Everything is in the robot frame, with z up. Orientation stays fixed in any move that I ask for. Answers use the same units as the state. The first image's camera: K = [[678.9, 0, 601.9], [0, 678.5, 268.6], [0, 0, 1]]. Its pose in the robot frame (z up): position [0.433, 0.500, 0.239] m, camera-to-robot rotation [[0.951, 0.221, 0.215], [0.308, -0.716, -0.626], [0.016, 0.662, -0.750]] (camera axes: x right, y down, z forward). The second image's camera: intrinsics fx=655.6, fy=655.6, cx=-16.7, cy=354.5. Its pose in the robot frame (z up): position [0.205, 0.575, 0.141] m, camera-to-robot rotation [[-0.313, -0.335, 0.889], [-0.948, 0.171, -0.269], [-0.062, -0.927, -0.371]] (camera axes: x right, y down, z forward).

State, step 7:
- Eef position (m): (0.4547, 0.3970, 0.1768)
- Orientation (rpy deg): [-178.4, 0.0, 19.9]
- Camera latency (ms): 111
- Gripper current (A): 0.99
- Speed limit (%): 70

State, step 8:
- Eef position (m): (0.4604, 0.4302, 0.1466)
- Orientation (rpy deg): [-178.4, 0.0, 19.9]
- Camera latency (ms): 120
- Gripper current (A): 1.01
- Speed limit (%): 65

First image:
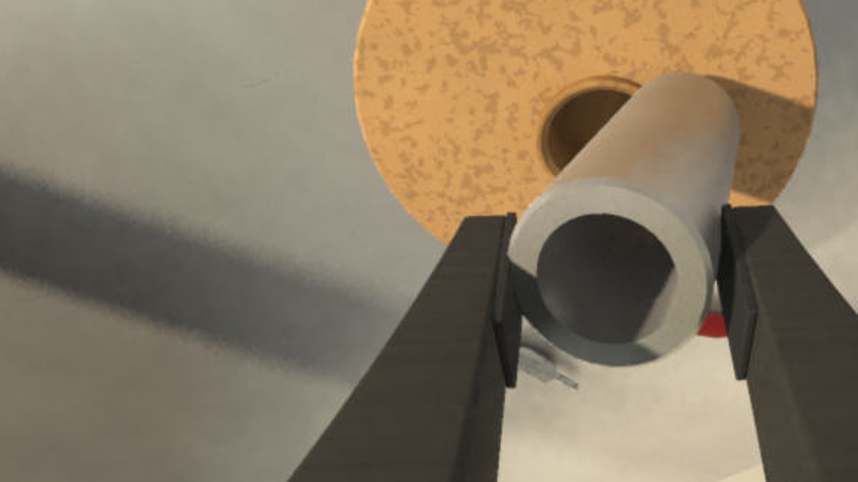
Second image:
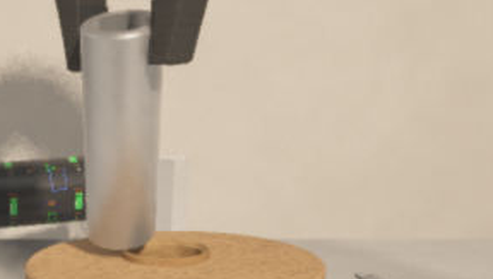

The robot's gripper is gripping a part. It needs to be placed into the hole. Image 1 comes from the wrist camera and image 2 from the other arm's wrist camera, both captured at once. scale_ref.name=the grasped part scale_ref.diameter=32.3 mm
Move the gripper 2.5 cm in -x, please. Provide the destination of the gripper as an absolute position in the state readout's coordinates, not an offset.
(0.4354, 0.4302, 0.1466)
